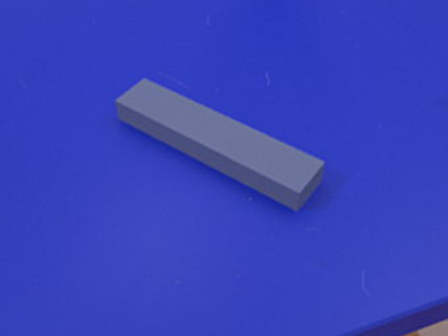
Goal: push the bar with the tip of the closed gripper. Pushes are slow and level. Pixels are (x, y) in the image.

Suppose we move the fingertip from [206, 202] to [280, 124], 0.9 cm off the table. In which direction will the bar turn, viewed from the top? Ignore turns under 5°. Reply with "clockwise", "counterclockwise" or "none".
counterclockwise
